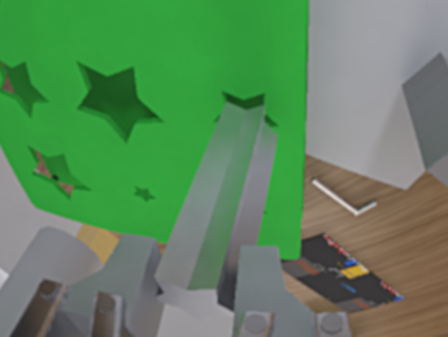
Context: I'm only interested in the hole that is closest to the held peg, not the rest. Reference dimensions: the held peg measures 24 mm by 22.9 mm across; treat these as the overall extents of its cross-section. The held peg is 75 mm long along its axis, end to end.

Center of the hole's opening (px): (244, 115)
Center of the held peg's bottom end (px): (247, 124)
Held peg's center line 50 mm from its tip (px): (215, 227)
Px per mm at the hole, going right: 2.5
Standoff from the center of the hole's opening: 5.6 mm
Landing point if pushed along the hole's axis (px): (249, 115)
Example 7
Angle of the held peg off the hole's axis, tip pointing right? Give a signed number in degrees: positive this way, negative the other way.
2
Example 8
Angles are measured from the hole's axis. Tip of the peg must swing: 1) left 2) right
1
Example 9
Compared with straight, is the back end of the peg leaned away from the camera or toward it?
Toward the camera
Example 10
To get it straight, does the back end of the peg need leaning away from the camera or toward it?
Away from the camera
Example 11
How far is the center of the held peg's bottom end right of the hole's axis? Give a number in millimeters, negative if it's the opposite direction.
1.9
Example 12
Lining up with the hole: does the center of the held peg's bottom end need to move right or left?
Left
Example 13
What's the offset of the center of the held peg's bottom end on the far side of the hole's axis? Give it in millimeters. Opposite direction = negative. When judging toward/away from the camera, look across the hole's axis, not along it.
-0.6
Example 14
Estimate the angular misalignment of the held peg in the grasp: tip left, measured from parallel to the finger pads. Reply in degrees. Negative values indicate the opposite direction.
-6
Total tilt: 2°
